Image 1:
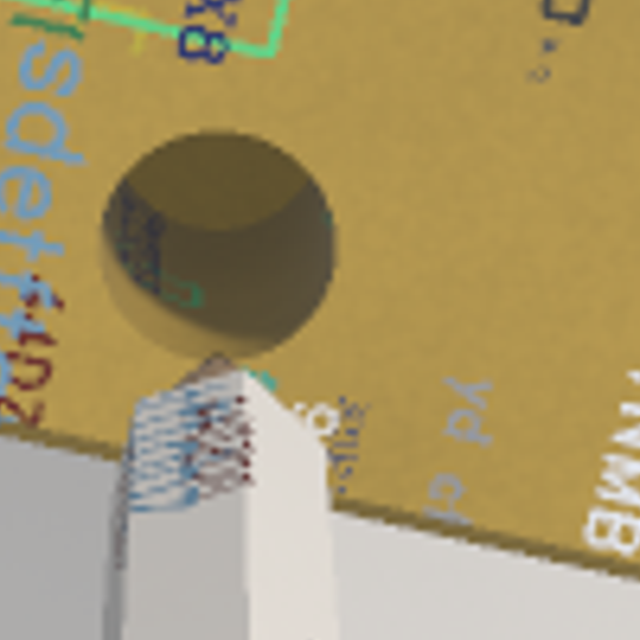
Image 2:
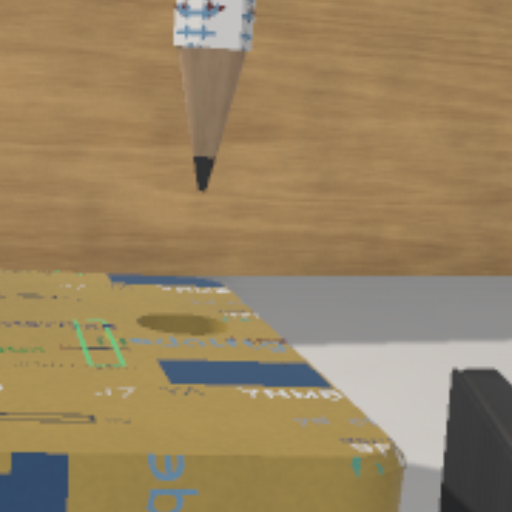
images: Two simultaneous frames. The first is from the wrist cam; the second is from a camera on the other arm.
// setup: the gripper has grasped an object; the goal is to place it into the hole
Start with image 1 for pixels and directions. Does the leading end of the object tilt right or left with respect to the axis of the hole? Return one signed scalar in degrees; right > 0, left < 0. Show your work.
Leading end at (217, 363)
30 mm back along its center line: (217, 563)
If it were straight, that would be at (217, 566)
The difference has a component of 0.0 px left
At about 23.9 px/mm, that's 0.0 / 23.9 = 0.0 mm
Its tail end leans asin(0.0 / 30) = 0° that way
=> 0
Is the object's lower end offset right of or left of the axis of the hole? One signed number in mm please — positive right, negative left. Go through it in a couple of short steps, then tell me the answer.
Leading end at (217, 363), hole at (217, 247)
Gap along the axis ≈ 17.3 mm
Pushed straight in, it lands at (217, 269)
Its miss has a component of 0.1 px left
Scale that way ≈ 19.37 px/mm
Offset = 0.1 / 19.37 = 0.0 mm
=> 0.0
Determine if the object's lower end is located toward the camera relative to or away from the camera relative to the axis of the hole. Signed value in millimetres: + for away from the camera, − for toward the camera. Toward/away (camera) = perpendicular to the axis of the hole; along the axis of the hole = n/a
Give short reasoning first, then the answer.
Image 1: leading end at (217, 363), hole at (217, 247)
Image 2: leading end at (202, 190), hole at (183, 323)
Let g be the gap along the axis, d the offset away from image 1's camera, and s the offset to the right in image 1
s ≈ 0.0 mm
In image 1 it looks 5.6 mm out along the axis: 0.26 g + 0.97 d = 5.6
In image 2 it looks 17.0 mm out along the axis: 0.98 g + 0.09 d + 0.19 s = 17.0
Solving: g = 17.2 mm, d = 1.2 mm
=> +1.2
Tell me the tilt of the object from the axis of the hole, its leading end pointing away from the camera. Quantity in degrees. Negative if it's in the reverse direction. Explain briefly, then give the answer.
If it were straight, the object would be seen about 16° from end-on
It's seen about 16° from end-on
Its tail end leans 16 - 16 = 0°
=> 0
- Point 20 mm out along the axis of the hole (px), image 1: (217, 356)
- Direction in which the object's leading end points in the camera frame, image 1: [0.00, -0.34, 0.94]
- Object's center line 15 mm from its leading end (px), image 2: (210, 69)
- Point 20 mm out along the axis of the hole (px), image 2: (195, 168)
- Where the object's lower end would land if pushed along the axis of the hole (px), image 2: (191, 323)
